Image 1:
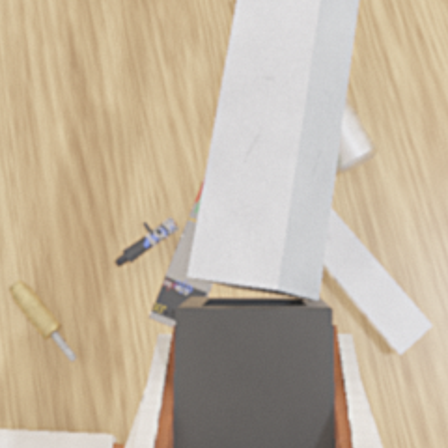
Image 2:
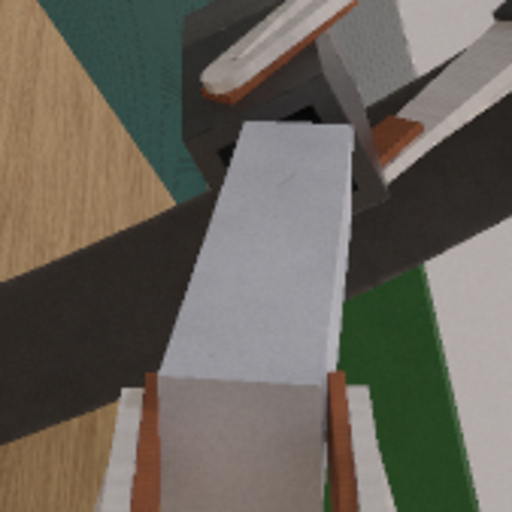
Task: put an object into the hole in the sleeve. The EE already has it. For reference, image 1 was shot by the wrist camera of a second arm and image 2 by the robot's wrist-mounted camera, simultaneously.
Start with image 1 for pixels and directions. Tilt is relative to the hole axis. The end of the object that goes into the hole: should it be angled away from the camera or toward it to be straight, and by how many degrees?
Away from the camera, 6°
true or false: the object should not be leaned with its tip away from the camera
false
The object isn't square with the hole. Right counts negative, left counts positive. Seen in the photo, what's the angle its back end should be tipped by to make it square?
9°
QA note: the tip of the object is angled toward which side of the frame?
Left
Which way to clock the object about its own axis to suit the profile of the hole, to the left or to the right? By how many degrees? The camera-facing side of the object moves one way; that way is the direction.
27° right
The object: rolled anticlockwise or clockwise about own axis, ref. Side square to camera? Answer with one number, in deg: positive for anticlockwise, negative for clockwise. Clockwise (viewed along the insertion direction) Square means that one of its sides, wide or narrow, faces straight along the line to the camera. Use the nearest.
-27
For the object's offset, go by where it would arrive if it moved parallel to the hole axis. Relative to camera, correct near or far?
Far
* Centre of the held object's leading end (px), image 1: (254, 289)
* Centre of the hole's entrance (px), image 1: (254, 301)
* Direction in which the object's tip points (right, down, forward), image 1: [-0.16, 0.94, -0.29]
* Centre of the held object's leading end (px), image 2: (298, 173)
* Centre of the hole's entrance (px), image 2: (288, 170)
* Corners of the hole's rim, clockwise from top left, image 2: (215, 150), (312, 104), (359, 189), (264, 234)
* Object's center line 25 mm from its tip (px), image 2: (287, 226)
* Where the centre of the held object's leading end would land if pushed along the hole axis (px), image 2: (296, 166)
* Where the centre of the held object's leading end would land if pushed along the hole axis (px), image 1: (254, 302)
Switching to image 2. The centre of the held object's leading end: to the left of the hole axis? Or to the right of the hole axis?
Right
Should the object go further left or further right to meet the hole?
left
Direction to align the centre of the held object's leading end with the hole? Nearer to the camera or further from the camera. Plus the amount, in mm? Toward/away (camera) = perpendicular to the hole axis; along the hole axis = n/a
0.5 mm further
